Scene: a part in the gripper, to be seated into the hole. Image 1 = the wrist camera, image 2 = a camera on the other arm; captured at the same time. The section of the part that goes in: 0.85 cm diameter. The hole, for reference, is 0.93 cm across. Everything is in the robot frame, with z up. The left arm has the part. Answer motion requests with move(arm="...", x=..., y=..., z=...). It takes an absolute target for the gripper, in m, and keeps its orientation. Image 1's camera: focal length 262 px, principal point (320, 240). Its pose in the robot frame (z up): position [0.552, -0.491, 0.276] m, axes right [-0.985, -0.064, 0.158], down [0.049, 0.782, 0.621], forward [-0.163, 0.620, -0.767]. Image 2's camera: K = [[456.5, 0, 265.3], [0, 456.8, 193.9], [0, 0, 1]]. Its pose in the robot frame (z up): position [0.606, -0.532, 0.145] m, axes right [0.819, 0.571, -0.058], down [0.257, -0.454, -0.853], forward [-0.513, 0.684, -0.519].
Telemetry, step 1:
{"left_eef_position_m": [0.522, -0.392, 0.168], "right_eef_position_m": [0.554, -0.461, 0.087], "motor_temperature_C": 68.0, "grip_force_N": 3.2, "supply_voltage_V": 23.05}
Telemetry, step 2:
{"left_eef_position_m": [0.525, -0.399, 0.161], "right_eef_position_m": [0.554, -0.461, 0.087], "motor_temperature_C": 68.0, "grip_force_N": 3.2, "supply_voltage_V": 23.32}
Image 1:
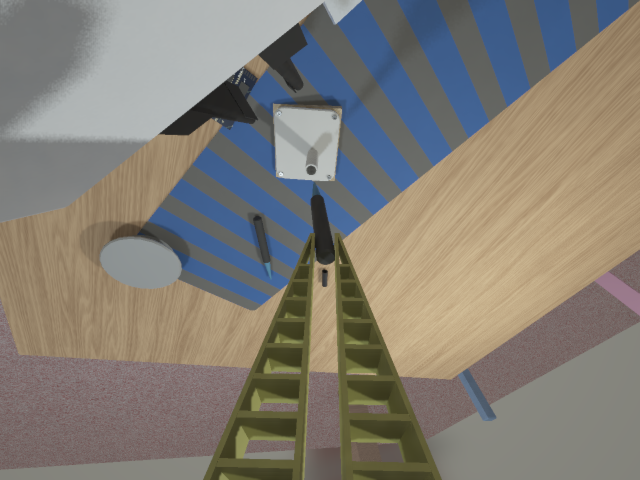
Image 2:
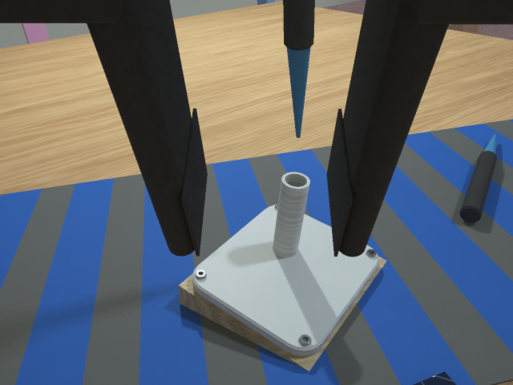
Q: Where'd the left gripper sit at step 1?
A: [0.522, -0.392, 0.168]
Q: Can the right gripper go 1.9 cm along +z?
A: move(arm="right", x=0.554, y=-0.461, z=0.106)
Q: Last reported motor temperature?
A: 68.0 C
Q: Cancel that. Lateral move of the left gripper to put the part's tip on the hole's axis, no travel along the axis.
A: move(arm="left", x=0.529, y=-0.402, z=0.160)
